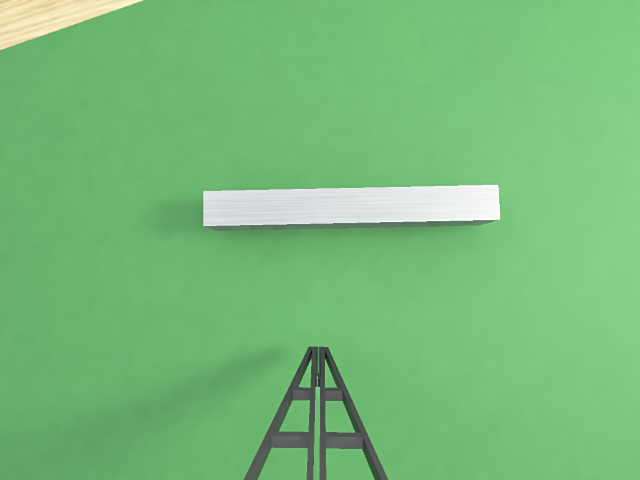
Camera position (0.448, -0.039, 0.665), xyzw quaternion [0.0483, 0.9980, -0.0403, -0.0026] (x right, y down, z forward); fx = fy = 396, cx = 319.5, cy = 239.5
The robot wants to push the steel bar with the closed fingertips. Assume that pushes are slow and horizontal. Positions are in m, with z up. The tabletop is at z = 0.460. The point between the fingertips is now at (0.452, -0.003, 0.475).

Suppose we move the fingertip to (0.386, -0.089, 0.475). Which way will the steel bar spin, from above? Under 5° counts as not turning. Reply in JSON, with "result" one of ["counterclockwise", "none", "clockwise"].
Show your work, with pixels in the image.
The push goes from (318, 350) to (435, 159).
In the image, it goes mostly up.
The center of mass is at (349, 209).
The push's line passes right of the center of mass.
Pushing up, right of the center of mass, turns it counterclockwise.
Answer: {"result": "counterclockwise"}
